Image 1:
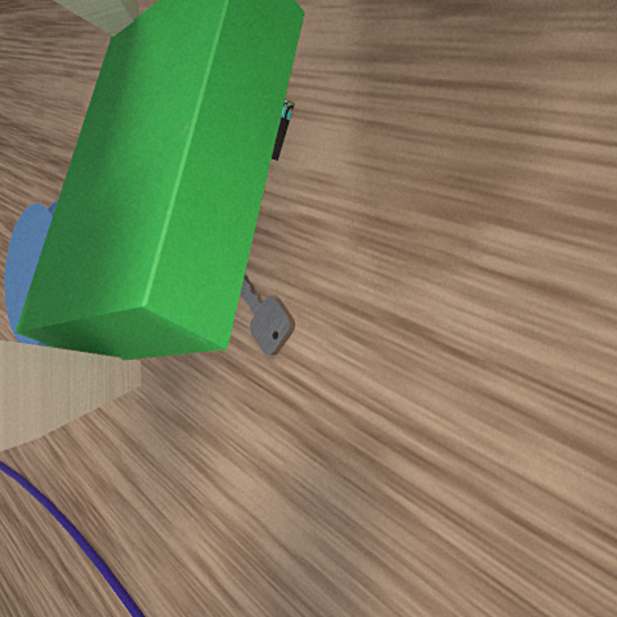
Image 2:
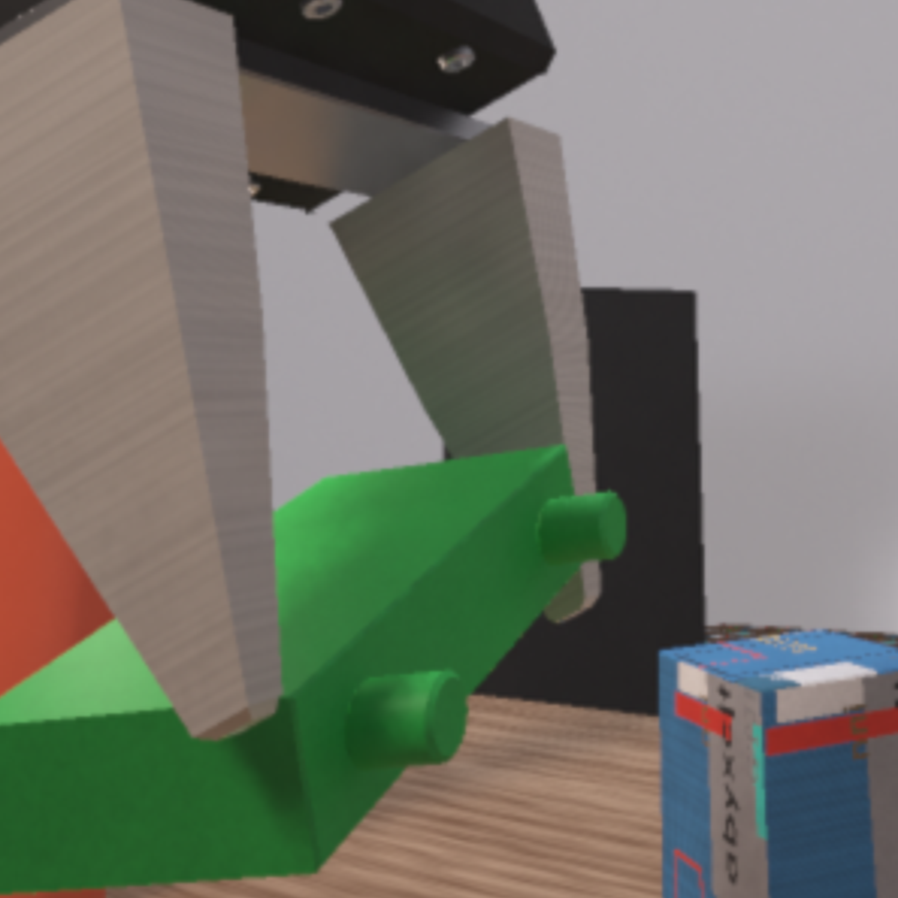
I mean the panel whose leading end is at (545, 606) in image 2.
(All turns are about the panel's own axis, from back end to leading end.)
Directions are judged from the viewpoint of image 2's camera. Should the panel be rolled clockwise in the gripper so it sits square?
Yes
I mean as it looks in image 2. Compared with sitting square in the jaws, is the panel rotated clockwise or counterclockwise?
Counterclockwise
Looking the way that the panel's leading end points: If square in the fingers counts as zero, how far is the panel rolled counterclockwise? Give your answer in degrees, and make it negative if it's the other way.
-18
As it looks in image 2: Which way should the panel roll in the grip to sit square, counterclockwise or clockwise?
Clockwise
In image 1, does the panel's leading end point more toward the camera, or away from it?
Away
